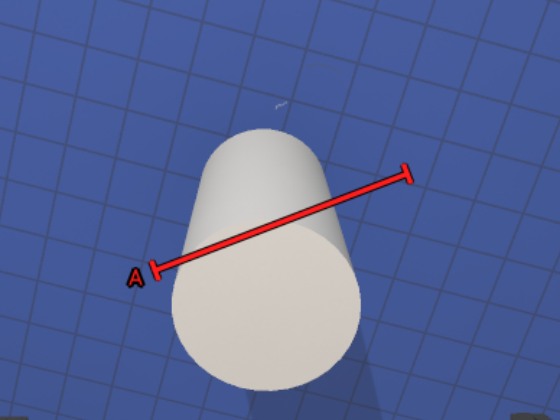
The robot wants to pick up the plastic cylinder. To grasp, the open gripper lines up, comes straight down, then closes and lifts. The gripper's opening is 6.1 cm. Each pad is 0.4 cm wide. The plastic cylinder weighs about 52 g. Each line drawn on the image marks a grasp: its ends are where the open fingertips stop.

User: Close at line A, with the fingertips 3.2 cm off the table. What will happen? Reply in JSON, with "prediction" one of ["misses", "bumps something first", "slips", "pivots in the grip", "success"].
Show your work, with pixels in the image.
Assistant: Open fingertips: [155, 270] and [407, 173]
Way in: clear.
The fingers overlap it by 3.3 cm from their tips.
Width at the pads: 3.3 cm
Once gripped, the pads press on it head-on.
Weight: about 52 g
Center of mass: [264, 237], 0.2 cm horizontally from the middle of where it's gripped
The pads can hold that.
Answer: {"prediction": "success"}
